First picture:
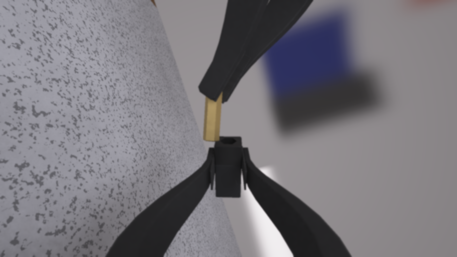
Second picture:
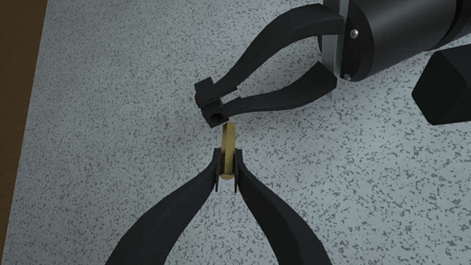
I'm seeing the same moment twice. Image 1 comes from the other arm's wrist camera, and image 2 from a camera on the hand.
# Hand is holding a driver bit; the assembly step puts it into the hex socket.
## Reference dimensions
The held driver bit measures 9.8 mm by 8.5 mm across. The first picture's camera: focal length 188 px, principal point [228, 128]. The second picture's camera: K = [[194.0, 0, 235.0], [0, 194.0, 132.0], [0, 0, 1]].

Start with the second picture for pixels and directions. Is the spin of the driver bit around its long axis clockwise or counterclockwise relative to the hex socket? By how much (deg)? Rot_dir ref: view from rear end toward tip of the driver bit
clockwise, 2 degrees

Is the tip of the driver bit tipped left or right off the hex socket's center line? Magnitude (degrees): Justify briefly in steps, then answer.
Tip at [229, 125]
30 mm back along its center line: [227, 160]
If it were straight, that would be at [241, 157]
The difference has a component of 14.2 px left
At about 1.52 px/mm, that's 14.2 / 1.52 = 9.3 mm
Its rear end leans asin(9.3 / 30) = 18° that way, so its tip points right
Final answer: right, 18 degrees

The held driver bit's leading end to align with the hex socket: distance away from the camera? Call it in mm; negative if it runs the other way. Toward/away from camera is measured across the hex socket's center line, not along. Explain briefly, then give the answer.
The second picture: tip at [229, 125], hex socket at [216, 118]
The first picture: tip at [210, 140], hex socket at [228, 140]
Let g be the gap along the axis, d the offset away from the second picture's camera, and s the offset to the right in the second picture
s ≈ 7.0 mm
In the second picture it looks 8.4 mm out along the axis: 0.71 g + 0.7 d - 0.02 s = 8.4
In the first picture it looks -10.4 mm across the axis (right is positive): -0.99 d - 0.15 s = -10.4
Solving: g = 2.7 mm, d = 9.4 mm
Final answer: -9.4

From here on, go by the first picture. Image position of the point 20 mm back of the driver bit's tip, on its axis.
[213, 107]

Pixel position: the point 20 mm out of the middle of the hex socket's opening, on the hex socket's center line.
[228, 110]

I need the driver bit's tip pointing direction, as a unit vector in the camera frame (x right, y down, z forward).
[-0.07, 1.00, 0.06]

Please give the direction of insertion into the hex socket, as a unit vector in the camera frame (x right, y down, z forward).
[0.00, 0.93, 0.36]

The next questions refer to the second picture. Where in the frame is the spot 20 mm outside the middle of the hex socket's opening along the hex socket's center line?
[223, 138]

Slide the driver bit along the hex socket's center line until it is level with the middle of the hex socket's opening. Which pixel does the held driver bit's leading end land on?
[228, 123]

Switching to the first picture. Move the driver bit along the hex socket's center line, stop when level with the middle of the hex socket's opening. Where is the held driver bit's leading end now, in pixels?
[211, 144]
